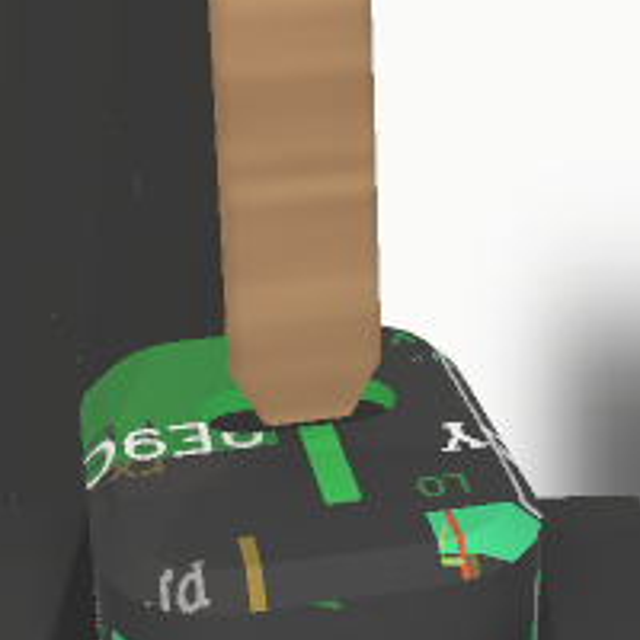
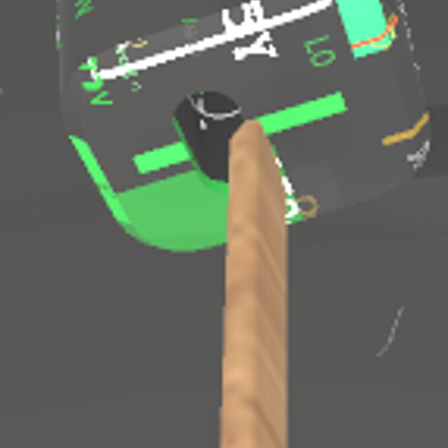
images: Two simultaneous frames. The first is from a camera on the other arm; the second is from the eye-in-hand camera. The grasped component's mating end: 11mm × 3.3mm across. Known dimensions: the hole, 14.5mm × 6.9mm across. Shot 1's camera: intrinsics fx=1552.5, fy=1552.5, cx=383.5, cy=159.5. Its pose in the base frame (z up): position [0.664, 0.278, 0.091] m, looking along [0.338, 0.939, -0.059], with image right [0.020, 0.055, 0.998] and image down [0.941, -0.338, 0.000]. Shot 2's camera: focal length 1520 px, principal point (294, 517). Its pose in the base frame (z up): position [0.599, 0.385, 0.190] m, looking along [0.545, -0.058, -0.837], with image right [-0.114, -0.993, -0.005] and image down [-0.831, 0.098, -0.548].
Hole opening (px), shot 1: (298, 404)
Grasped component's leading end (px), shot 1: (307, 415)
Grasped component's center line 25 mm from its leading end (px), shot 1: (293, 69)
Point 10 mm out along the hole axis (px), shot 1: (295, 280)
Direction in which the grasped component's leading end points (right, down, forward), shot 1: [0.03, 0.97, 0.23]
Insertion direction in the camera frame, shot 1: [0.01, 0.94, 0.33]
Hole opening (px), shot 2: (218, 144)
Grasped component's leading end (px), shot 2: (259, 142)
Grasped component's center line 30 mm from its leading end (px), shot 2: (255, 372)
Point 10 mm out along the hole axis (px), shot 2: (226, 213)
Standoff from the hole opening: 1 mm
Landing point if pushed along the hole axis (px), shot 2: (258, 133)
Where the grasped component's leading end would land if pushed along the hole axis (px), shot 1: (307, 433)
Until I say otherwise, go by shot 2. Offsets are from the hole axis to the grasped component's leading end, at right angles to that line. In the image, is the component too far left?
No
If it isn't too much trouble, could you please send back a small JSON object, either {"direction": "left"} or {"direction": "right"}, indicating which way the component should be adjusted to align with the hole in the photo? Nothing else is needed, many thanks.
{"direction": "left"}
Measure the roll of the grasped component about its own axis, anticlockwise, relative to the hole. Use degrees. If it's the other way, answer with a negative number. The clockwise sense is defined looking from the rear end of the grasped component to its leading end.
1
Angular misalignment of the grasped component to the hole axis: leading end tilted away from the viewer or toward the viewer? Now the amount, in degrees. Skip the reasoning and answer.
Toward, 1°
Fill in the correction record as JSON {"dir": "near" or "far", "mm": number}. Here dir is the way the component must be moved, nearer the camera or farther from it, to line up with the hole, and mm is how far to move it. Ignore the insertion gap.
{"dir": "far", "mm": 1}
